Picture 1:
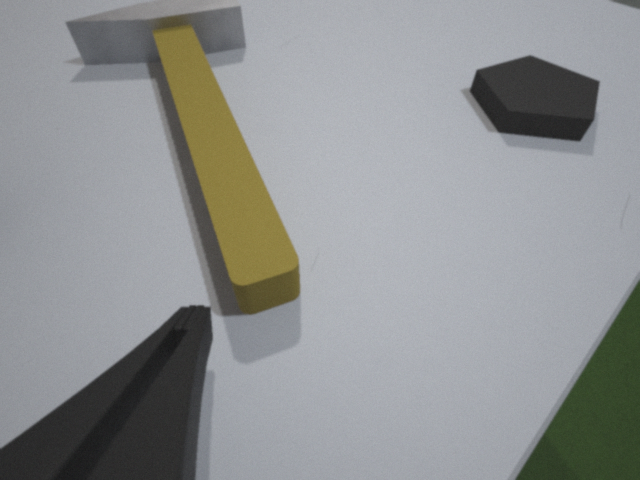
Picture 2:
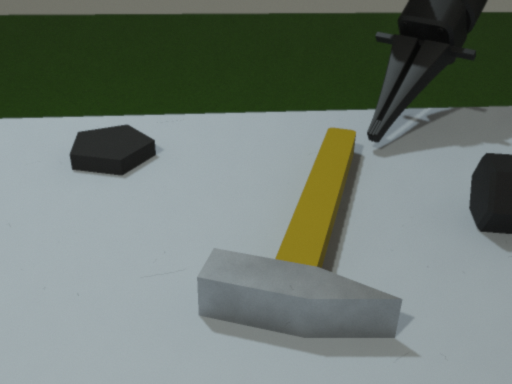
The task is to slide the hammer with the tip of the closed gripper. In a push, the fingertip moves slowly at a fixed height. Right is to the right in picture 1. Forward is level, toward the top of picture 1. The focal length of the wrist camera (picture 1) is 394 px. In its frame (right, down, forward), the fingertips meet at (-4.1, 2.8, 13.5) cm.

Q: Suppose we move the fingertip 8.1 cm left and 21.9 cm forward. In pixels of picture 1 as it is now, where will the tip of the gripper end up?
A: (142, 32)

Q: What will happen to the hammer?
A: It slides, and turns clockwise by about 20° (seen from above).
